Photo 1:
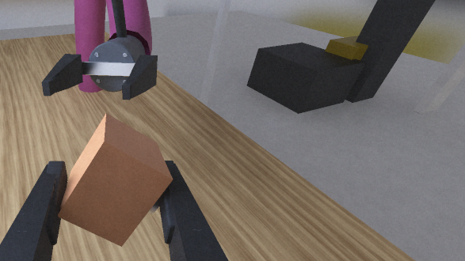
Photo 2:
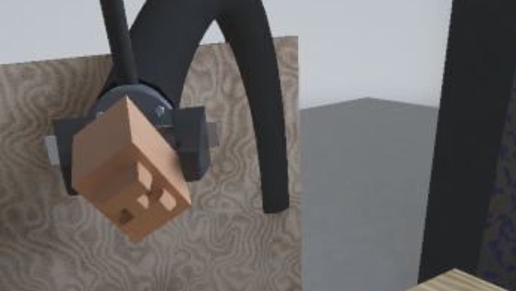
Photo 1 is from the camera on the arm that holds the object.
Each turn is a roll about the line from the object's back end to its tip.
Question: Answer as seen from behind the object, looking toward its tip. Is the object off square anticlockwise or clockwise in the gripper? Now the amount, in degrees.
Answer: 31.3 degrees clockwise
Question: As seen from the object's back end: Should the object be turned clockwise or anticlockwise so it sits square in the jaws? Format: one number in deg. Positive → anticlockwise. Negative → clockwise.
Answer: 31.3
